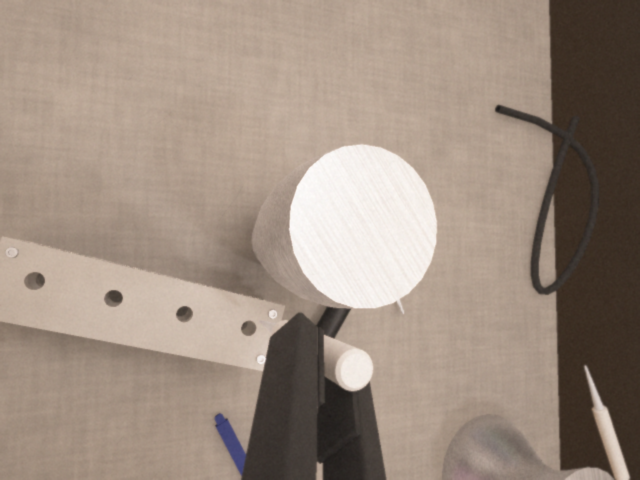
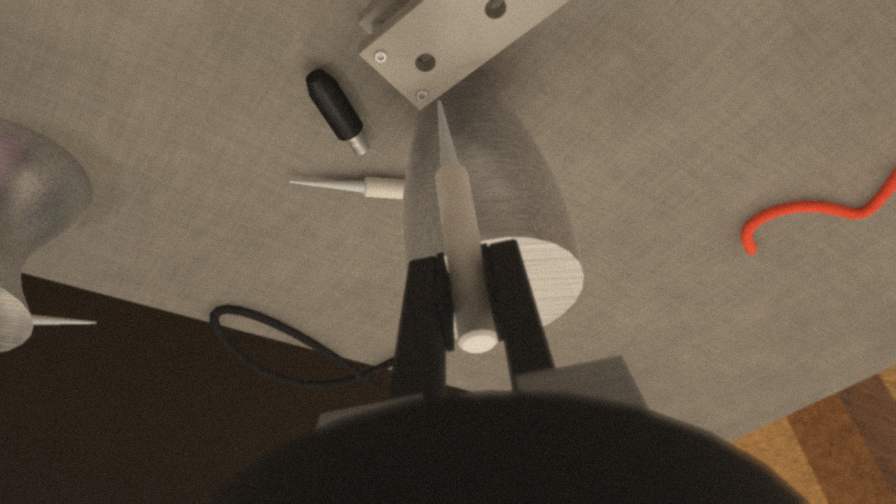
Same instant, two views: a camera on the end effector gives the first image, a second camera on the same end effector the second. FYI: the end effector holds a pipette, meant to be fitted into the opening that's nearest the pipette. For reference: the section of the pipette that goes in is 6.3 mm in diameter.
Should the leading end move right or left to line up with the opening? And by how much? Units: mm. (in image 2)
left, 2.7 mm
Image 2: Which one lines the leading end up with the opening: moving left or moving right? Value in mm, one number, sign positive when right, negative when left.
-2.7
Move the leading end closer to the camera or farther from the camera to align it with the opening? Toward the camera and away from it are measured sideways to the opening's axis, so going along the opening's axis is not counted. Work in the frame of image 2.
closer
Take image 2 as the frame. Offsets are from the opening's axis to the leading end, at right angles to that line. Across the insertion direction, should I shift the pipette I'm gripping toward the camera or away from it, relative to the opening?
I should shift it toward the camera.
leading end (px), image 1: (260, 321)
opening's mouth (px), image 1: (248, 328)
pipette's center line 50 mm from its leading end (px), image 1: (293, 338)
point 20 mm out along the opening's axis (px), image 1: (258, 334)
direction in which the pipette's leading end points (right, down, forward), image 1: [-0.36, 0.05, 0.93]
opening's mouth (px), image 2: (425, 62)
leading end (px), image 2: (439, 101)
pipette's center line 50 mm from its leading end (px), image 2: (455, 200)
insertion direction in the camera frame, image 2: [-0.11, -0.76, 0.64]
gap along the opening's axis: 17.6 mm
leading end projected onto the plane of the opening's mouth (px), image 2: (434, 72)
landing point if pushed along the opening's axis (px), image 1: (252, 317)
